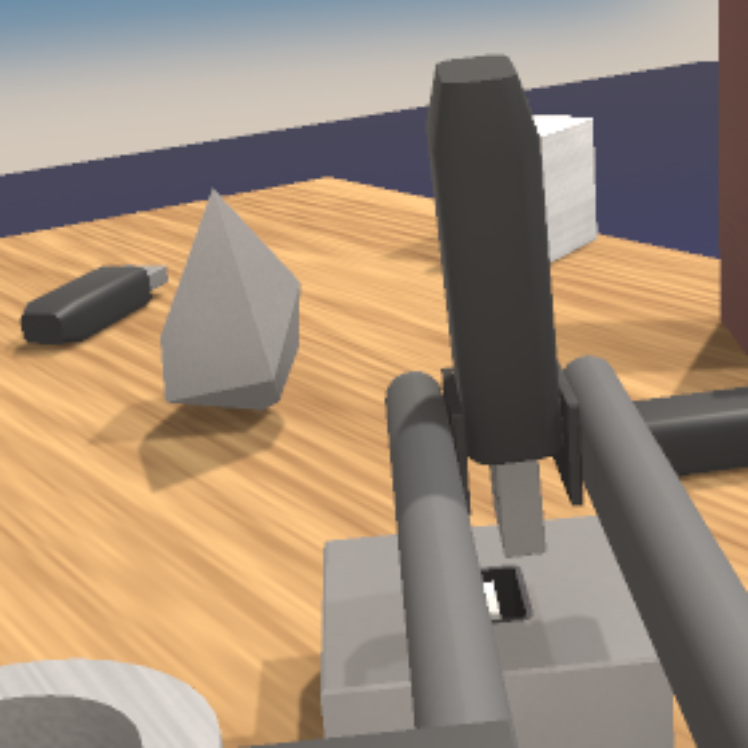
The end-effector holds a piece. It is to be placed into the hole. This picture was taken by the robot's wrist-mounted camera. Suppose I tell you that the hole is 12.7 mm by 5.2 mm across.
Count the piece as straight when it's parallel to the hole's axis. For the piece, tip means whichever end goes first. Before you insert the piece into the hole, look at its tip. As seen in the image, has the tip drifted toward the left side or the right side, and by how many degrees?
The right side, 2 degrees
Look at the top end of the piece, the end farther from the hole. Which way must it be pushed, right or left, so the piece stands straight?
Right
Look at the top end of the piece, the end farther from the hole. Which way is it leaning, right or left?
Left
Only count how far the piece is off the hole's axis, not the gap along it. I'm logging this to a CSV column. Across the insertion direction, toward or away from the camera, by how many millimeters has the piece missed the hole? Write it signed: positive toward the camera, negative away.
3
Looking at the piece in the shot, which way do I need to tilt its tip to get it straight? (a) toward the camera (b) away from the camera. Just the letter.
a
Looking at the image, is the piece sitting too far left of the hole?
No
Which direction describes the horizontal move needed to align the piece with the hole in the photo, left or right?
Left
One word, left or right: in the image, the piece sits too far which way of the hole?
right
